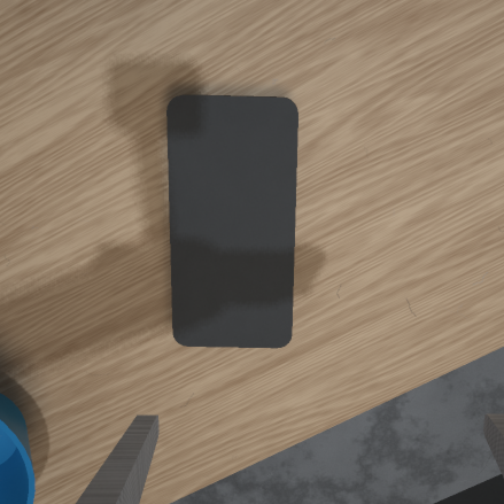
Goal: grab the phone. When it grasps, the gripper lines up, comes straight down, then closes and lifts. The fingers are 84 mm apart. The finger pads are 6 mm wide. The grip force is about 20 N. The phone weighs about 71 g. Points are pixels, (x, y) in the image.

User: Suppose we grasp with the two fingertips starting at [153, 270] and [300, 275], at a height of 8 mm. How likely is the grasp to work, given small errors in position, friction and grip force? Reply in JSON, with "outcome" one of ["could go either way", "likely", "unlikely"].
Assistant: {"outcome": "could go either way"}
